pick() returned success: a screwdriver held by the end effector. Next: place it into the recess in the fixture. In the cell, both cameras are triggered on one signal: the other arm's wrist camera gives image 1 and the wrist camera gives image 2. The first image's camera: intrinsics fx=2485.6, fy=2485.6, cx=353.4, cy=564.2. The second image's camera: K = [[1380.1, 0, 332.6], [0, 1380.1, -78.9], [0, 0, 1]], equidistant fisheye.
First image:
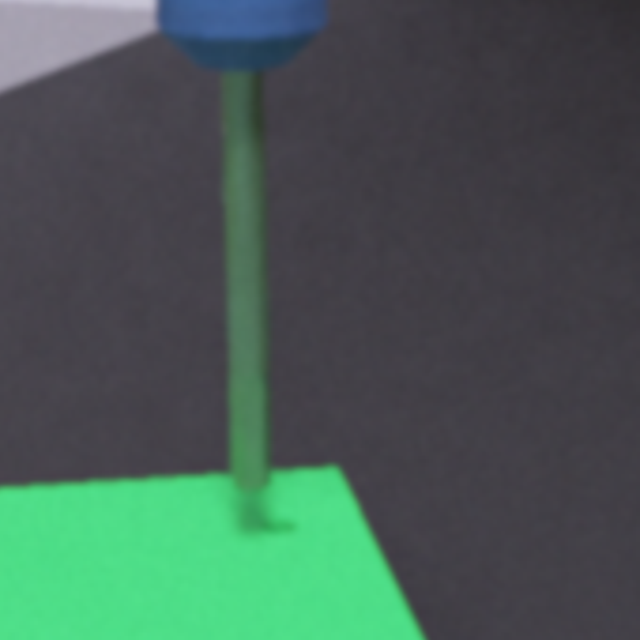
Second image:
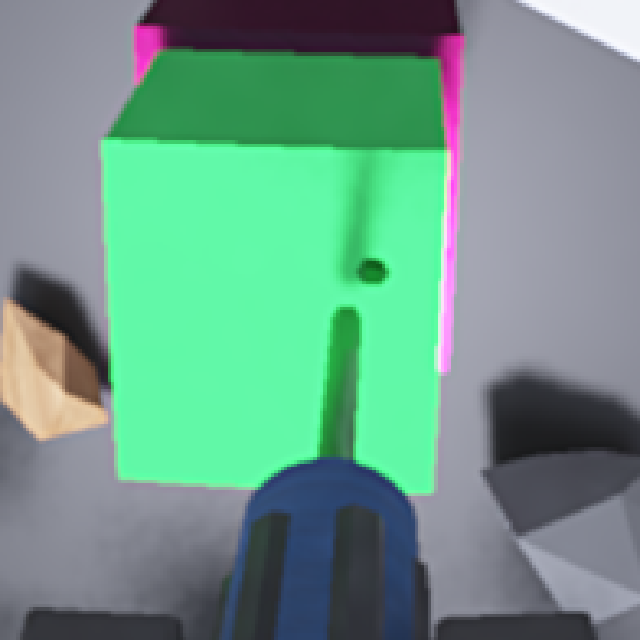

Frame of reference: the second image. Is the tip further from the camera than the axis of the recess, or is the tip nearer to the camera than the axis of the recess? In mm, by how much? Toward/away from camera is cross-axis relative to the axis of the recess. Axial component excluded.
further, 3 mm

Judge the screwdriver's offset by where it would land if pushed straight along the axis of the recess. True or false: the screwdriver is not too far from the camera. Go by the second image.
False

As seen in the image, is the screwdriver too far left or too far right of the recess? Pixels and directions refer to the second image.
Too far left

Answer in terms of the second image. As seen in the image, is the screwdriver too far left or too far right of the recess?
Too far left
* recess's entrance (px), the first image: (278, 527)
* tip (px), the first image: (252, 486)
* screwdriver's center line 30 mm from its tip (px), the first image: (243, 123)
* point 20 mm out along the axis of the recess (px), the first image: (274, 297)
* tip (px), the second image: (346, 317)
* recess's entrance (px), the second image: (373, 272)
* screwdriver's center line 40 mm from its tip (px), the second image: (328, 546)
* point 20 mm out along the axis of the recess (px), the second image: (369, 366)
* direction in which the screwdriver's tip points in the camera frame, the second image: [0.04, -0.16, 0.99]
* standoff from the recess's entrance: 5 mm
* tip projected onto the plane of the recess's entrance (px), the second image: (348, 296)
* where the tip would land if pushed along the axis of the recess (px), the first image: (253, 541)

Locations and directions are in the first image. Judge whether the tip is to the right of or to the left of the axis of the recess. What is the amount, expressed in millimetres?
left, 2 mm
